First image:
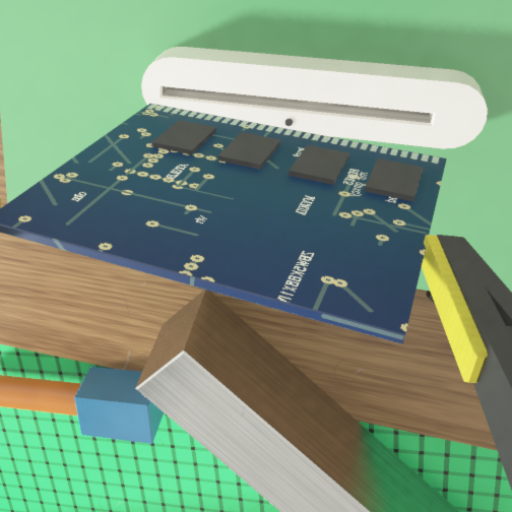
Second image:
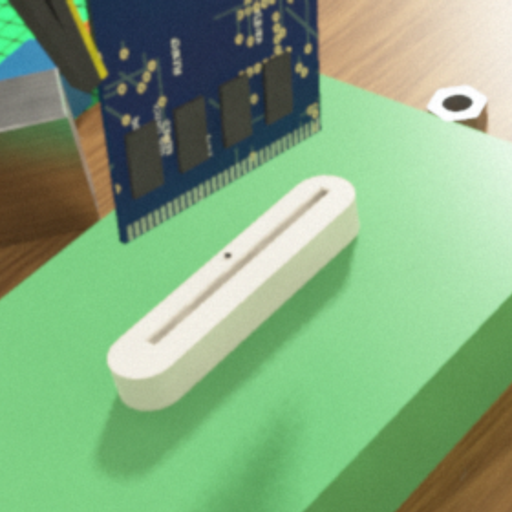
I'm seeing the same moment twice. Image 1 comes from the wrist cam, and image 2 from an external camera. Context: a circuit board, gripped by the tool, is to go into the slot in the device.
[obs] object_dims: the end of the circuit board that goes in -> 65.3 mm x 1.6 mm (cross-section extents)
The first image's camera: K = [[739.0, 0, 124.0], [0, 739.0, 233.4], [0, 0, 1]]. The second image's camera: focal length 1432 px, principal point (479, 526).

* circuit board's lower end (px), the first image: (287, 131)
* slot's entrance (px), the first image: (291, 104)
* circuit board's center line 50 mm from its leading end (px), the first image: (210, 227)
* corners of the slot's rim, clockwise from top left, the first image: (163, 87), (431, 113), (429, 123), (163, 96)
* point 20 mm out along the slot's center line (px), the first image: (282, 133)
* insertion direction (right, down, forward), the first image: [0.29, -0.47, 0.83]
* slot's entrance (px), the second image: (242, 262)
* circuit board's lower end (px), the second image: (226, 183)
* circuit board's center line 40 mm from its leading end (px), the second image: (212, 15)
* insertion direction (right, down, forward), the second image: [0.05, 0.63, 0.77]
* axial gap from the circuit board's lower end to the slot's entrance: 0.025 m
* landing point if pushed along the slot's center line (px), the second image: (246, 268)
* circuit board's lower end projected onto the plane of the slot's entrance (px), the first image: (297, 95)

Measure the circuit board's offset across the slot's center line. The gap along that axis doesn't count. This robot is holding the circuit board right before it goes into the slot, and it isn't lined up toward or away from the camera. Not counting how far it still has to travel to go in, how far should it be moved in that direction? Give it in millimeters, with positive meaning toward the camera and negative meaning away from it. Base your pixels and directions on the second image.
-3 mm

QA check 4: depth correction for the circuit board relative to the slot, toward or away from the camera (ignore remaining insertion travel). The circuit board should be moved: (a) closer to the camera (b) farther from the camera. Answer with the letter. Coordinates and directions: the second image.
b

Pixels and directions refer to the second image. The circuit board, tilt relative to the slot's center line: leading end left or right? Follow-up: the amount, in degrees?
left, 7°

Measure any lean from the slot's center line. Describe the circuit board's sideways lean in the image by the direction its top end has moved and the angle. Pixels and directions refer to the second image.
Right, 7°

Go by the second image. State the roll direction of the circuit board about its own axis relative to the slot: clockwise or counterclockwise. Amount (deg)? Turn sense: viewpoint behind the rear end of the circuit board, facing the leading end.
clockwise, 1°

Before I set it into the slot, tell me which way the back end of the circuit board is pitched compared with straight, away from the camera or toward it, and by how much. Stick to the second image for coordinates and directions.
Away from the camera by 5°

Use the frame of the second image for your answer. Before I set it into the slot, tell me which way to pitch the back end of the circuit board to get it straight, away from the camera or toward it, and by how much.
Toward the camera by 5°

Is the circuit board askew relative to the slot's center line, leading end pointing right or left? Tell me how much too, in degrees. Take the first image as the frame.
right, 9°
